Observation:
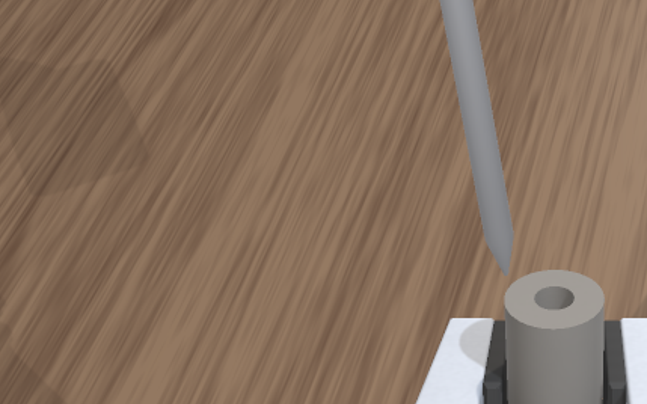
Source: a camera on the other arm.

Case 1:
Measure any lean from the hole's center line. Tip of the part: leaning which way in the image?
Right

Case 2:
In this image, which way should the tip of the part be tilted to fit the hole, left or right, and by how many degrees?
Left, 7 degrees

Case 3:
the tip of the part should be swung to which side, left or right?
left

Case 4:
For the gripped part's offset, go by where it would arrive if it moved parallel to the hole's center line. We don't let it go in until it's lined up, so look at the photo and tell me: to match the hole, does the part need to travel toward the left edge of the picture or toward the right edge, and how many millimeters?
Toward the right edge, 4.6 mm

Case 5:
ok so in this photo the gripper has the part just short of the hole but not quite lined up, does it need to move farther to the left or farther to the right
farther to the right

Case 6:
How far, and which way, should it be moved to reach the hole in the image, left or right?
4.6 mm right

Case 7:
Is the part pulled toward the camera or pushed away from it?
pulled

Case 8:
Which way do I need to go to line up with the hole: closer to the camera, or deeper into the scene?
Deeper into the scene.

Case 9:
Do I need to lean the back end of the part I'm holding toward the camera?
Yes.

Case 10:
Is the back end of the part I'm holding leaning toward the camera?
No.

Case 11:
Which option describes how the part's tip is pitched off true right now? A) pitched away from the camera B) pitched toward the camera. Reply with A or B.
B
